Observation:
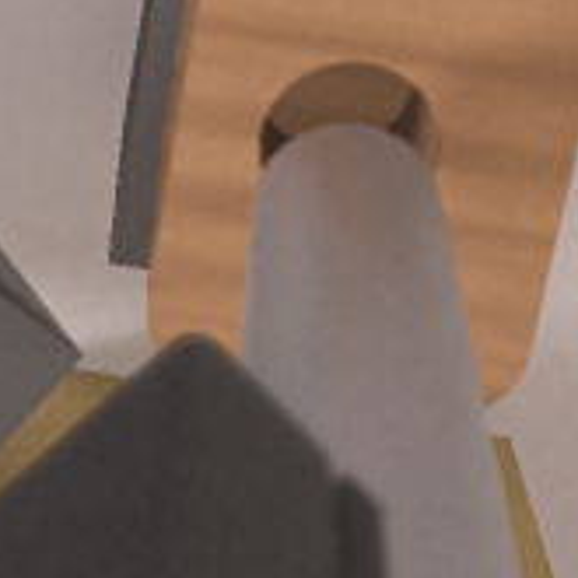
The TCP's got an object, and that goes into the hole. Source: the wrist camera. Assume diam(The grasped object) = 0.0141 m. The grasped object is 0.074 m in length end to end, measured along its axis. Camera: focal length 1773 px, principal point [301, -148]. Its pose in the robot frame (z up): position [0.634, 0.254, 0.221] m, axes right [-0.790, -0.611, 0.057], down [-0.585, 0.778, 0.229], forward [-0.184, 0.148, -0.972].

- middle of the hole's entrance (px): [350, 148]
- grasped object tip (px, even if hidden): [346, 210]
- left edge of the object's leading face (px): [266, 225]
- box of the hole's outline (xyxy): [258, 61, 440, 232]
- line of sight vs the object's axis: 22°
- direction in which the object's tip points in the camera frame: [0.00, -0.18, 0.98]
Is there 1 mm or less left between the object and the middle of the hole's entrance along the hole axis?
no
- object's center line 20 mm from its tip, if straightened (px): [372, 345]
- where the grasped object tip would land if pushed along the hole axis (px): [337, 161]
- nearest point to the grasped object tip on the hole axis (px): [360, 196]
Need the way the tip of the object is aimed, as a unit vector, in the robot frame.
[-0.08, 0.01, -1.00]
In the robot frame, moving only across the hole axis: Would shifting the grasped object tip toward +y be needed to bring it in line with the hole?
no
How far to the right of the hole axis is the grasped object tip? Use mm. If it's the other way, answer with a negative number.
-1.2
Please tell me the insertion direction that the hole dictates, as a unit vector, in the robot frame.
[0.00, 0.00, -1.00]
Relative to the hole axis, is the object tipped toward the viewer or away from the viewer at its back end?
toward
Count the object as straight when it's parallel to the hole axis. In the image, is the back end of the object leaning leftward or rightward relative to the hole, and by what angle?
Leftward, 3°
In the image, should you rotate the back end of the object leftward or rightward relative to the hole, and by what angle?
Rightward, 3°
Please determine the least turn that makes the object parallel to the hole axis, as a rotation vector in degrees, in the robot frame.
[-1, -4, 0]
